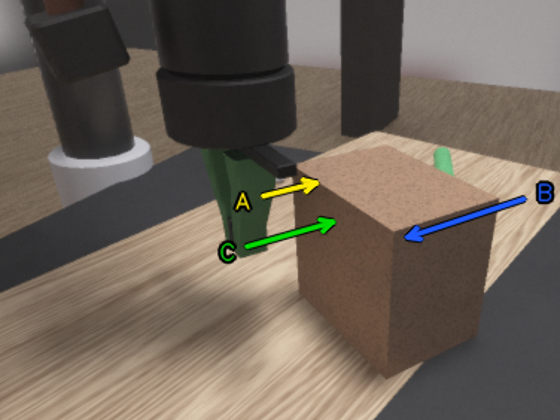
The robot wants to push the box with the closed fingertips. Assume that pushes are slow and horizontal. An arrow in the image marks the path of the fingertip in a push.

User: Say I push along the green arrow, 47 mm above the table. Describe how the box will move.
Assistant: It slides, and turns clockwise by about 25° (seen from above).

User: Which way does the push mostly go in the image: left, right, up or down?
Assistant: right
